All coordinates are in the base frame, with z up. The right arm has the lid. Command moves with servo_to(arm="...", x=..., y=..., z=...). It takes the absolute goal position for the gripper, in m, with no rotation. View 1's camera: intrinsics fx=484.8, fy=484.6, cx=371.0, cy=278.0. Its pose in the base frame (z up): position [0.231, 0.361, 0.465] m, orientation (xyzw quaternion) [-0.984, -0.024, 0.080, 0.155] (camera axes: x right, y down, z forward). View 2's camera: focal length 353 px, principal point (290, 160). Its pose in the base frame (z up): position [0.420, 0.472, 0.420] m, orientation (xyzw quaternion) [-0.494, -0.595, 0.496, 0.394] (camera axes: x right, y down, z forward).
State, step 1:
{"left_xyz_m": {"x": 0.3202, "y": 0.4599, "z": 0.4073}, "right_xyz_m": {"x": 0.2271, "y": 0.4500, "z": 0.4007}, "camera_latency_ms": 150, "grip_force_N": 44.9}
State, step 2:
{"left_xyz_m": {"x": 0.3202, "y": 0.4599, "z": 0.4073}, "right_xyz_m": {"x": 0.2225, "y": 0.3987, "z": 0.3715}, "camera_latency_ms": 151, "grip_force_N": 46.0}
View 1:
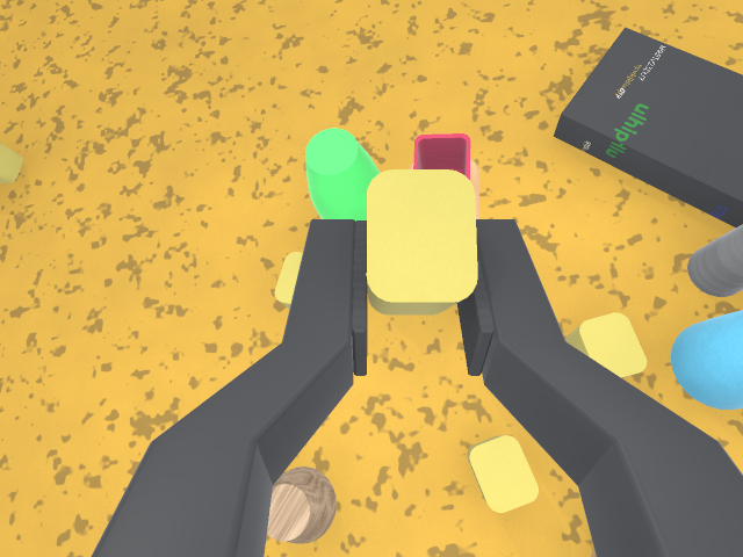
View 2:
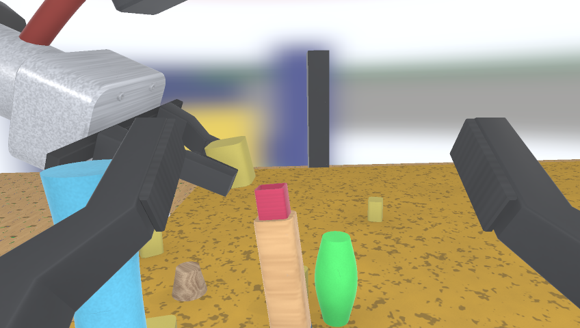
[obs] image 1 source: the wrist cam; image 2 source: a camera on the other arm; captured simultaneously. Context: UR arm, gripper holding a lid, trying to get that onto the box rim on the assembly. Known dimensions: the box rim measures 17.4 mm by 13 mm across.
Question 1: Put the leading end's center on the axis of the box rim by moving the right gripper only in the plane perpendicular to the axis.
servo_to(arm="right", x=0.2288, y=0.4219, z=0.3741)

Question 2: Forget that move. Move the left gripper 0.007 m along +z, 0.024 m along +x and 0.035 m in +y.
servo_to(arm="left", x=0.3442, y=0.4949, z=0.4143)
